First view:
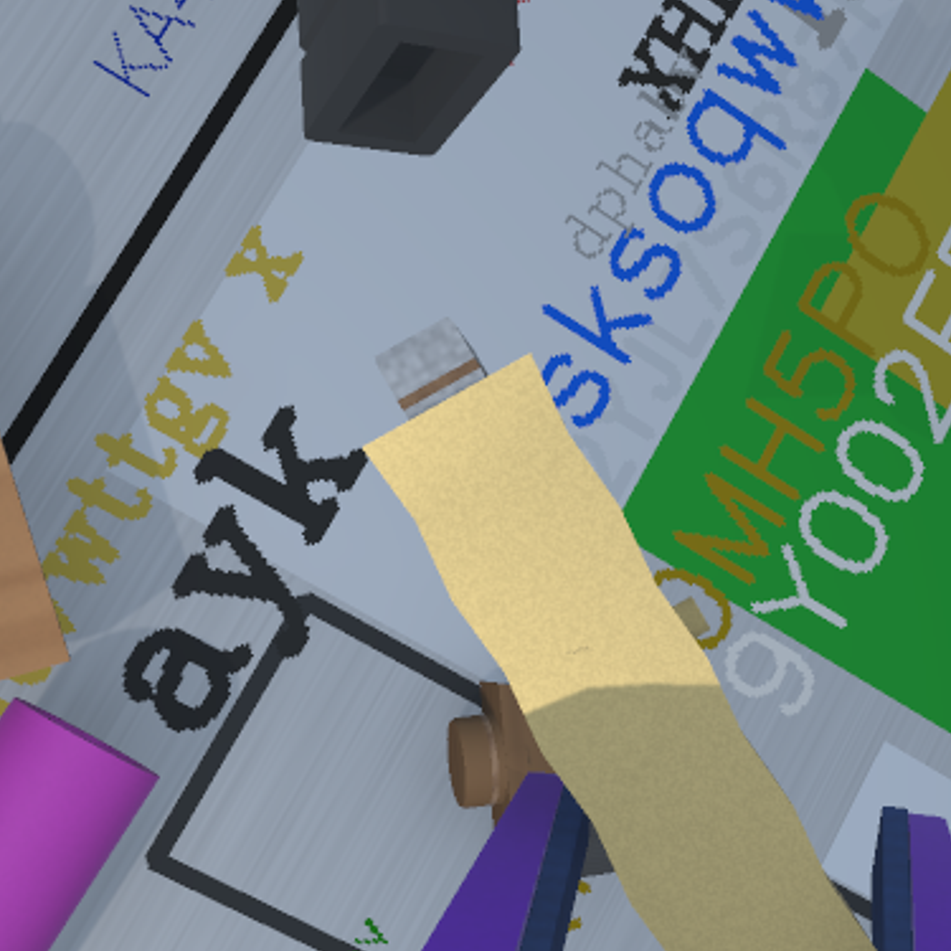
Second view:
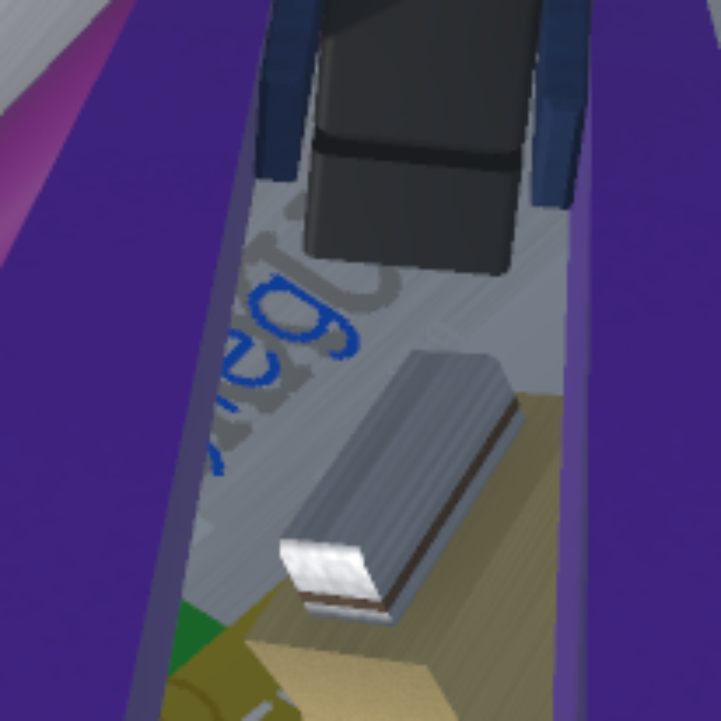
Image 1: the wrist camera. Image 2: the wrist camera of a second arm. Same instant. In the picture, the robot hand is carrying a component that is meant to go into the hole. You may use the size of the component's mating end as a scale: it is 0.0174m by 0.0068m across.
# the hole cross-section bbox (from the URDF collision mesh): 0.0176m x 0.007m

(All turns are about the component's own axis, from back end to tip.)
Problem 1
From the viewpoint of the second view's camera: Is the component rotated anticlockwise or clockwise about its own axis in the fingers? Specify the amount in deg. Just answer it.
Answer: Anticlockwise, 5 degrees

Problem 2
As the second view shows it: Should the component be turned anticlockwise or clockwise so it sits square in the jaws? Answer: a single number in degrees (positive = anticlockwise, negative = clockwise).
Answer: -5

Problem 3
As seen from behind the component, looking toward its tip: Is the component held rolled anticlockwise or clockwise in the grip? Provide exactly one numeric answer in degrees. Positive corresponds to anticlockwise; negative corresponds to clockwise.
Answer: -5

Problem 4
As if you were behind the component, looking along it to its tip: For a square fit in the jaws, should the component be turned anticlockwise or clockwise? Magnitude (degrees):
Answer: Anticlockwise, 5 degrees
